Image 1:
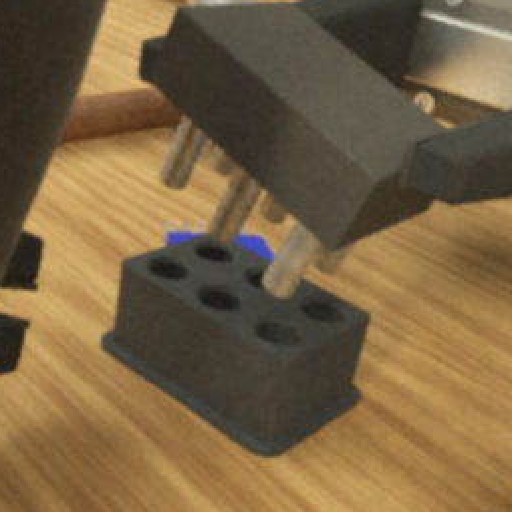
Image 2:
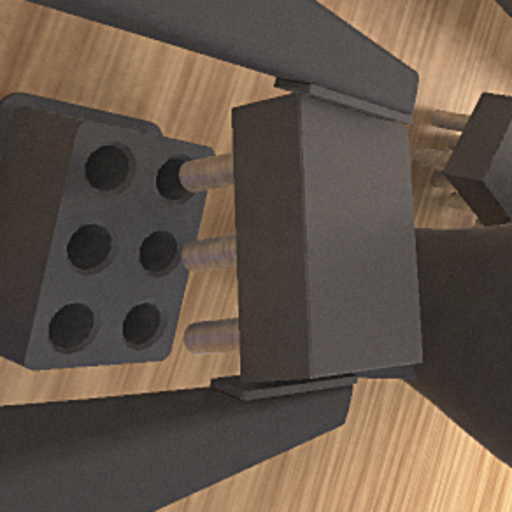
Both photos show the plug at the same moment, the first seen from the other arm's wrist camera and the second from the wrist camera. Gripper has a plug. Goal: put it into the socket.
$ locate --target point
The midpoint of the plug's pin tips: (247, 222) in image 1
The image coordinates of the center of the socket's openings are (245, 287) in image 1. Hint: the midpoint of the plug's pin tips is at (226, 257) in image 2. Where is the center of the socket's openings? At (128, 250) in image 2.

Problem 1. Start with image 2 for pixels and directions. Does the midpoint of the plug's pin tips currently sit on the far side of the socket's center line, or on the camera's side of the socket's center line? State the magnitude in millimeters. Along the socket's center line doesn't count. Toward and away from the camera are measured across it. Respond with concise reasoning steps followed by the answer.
Image 2: leading end at (226, 257), socket at (128, 250)
Image 1: leading end at (247, 222), socket at (245, 287)
Let g be the gap along the axis, d the offset away from image 2's camera, and s the offset downward in image 2
s ≈ -3.3 mm
In image 2 it looks 13.0 mm out along the axis: 0.63 g + 0.78 d + 0.01 s = 13.0
In image 1 it looks 9.9 mm out along the axis: 0.89 g - 0.32 d + 0.33 s = 9.9
Solving: g = 14.2 mm, d = 5.2 mm
Final answer: Far side, 5.2 mm
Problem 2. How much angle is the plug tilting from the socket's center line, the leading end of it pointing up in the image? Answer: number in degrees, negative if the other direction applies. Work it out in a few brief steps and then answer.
Leading end at (226, 257)
20 mm back along its center line: (329, 242)
If it were straight, that would be at (324, 288)
The difference has a component of 44.6 px up in the image
At about 7.01 px/mm, that's 44.6 / 7.01 = 6.4 mm
Its rear end leans asin(6.4 / 20) = 19° that way, so its leading end points down in the image
Final answer: -19
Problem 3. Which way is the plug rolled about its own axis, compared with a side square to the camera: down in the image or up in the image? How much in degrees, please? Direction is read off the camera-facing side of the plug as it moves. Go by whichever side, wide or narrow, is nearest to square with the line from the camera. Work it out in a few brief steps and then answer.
Across its leading end, its midline runs from (223, 171) to (229, 347)
Square to the camera, that would run from (213, 170) to (239, 345)
So it's rolled about 9° up in the image
Final answer: Up, 9 deg
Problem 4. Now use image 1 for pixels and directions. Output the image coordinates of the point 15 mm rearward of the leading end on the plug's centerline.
(290, 145)
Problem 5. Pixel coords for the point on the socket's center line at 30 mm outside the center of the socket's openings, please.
(278, 115)
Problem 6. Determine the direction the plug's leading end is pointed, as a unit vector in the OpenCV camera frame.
[-0.38, 0.70, 0.60]
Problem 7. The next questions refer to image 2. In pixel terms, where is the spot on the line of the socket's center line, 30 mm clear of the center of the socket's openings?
(269, 295)
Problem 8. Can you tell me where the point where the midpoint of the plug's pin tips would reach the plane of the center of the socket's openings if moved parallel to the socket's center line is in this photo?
(163, 238)
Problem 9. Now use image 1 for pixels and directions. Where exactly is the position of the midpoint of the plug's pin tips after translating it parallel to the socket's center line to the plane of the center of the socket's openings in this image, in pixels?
(232, 302)
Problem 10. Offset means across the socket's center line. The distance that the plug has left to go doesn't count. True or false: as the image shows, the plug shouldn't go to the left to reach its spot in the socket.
True
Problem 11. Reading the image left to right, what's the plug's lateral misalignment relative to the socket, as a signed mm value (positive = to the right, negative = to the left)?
-1.6 mm
